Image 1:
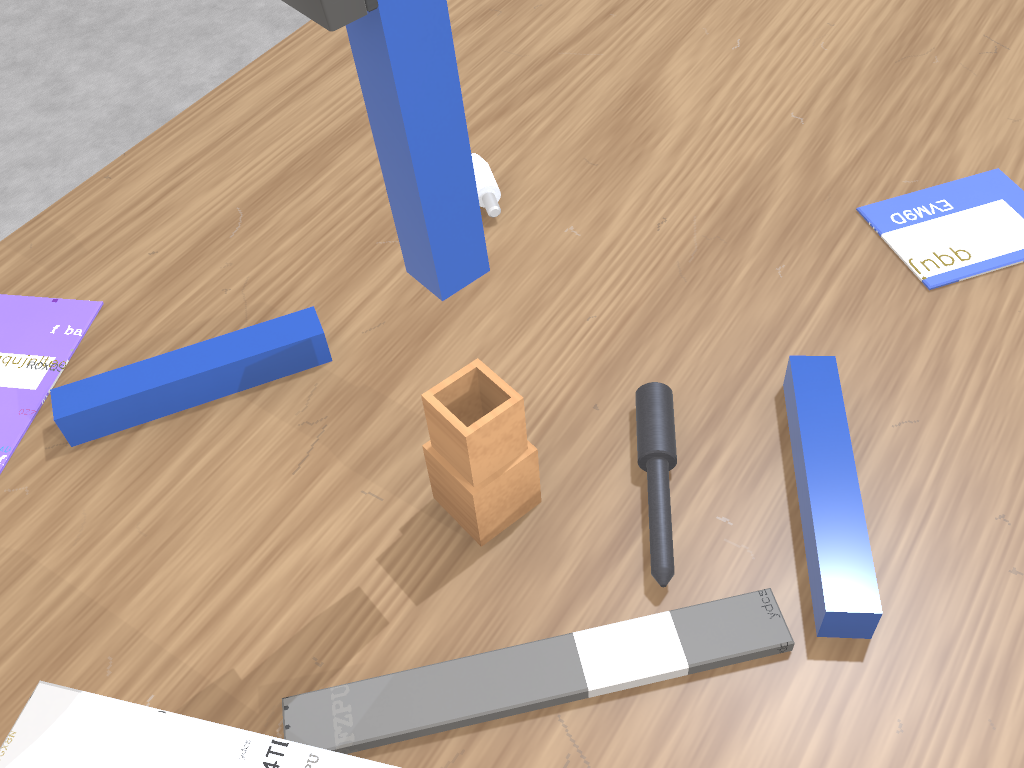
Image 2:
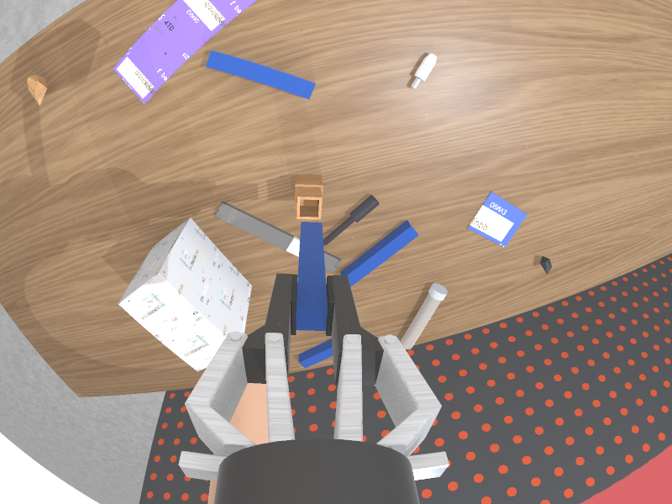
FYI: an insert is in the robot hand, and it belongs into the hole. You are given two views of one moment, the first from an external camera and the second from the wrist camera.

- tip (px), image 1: [448, 271]
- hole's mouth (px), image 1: [472, 396]
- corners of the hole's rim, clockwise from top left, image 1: [433, 395], [476, 366], [511, 397], [467, 427]
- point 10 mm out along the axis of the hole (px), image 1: [468, 372]
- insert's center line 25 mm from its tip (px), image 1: [431, 189]
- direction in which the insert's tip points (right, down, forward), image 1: [0.10, 0.65, 0.76]
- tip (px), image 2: [311, 231]
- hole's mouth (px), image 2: [309, 208]
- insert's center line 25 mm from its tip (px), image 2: [311, 249]
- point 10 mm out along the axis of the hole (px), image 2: [309, 213]
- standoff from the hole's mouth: 45.0 mm
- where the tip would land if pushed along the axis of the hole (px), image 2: [309, 205]
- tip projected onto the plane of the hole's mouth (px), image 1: [466, 391]

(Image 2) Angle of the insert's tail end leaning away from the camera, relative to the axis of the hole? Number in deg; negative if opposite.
-1

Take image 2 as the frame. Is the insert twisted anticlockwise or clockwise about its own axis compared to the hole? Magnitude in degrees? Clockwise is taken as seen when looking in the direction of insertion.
0°

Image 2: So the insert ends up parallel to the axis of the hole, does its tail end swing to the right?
yes

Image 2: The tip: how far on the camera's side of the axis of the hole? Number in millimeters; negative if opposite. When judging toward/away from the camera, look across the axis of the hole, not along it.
+2.5

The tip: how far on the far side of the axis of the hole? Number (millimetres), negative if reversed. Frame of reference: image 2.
-2.5
